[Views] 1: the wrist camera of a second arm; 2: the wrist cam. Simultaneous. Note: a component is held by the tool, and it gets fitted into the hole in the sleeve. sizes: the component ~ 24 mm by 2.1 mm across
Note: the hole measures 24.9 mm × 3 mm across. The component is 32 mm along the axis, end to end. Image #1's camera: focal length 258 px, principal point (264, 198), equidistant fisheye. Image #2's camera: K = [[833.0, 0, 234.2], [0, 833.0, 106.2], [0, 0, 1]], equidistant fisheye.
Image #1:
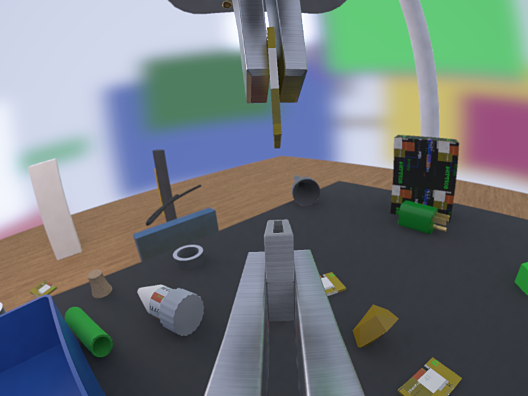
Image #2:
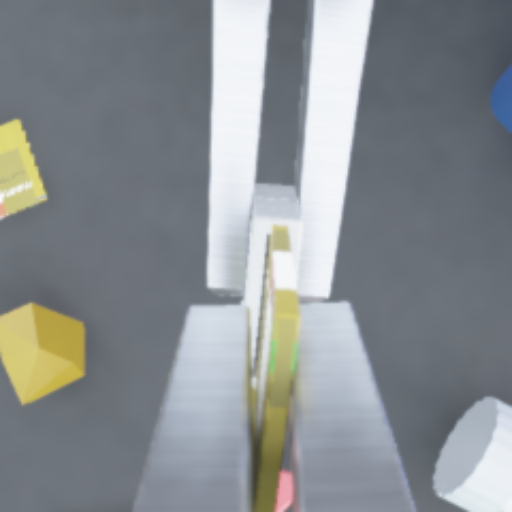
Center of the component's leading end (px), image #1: (277, 142)
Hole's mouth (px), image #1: (278, 225)
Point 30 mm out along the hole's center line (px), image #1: (273, 134)
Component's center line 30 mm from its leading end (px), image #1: (271, 52)
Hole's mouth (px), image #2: (268, 308)
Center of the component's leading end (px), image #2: (270, 313)
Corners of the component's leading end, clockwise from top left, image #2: (271, 223), (288, 225), (269, 397), (253, 395)
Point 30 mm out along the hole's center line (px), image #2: (271, 390)
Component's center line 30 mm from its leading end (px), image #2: (274, 424)
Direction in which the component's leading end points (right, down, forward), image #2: [0.03, -0.11, 0.99]
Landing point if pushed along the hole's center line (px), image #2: (268, 256)
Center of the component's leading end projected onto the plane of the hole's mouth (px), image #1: (281, 230)
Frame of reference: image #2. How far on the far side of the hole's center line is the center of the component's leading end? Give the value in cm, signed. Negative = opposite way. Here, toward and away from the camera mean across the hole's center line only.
-0.89
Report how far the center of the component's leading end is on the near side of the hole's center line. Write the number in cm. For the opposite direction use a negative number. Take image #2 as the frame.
0.89
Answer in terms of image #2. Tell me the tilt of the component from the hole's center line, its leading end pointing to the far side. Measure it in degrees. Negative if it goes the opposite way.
0
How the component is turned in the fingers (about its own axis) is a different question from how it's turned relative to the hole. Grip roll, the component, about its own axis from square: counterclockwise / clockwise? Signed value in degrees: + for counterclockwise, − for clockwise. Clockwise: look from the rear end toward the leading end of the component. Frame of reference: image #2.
-7
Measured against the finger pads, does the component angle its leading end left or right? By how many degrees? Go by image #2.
0°
